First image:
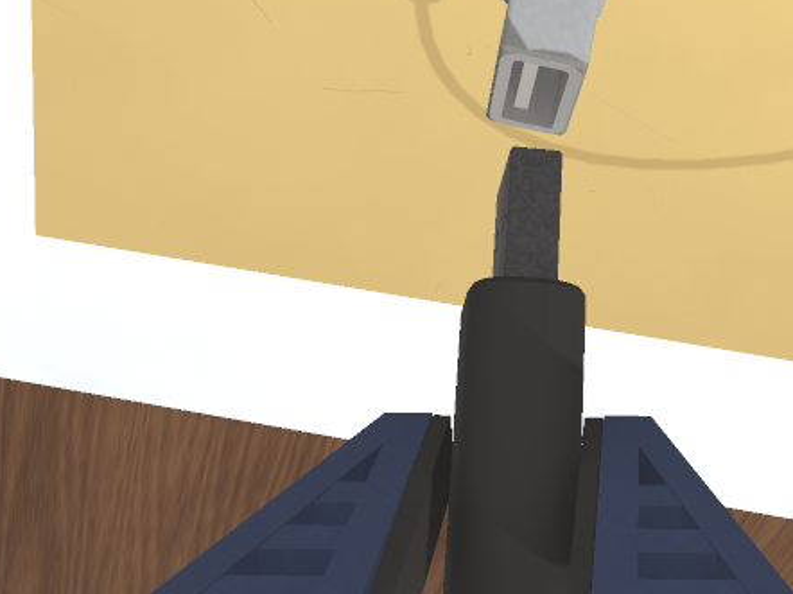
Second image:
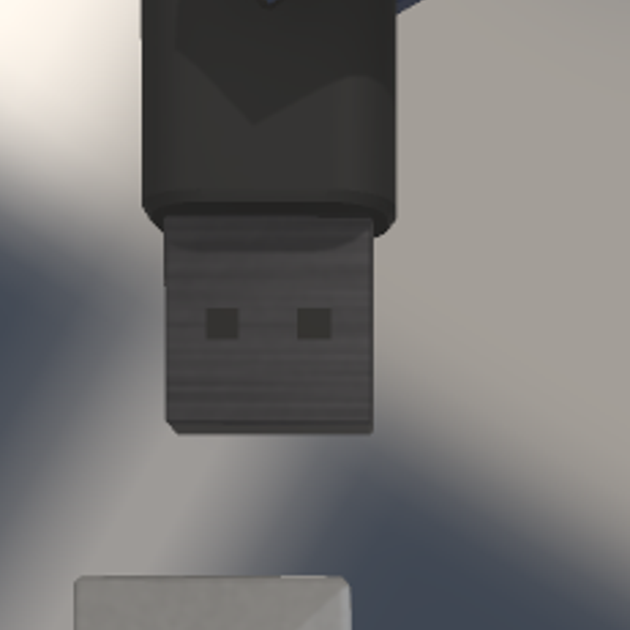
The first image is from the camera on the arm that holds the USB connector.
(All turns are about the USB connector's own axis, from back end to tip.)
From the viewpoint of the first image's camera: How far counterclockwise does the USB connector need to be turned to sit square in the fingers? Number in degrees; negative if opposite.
11.7

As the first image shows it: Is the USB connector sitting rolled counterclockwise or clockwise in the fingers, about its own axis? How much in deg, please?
clockwise, 11.7°

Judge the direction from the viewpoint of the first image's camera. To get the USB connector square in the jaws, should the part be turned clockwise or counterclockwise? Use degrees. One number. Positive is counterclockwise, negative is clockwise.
11.7
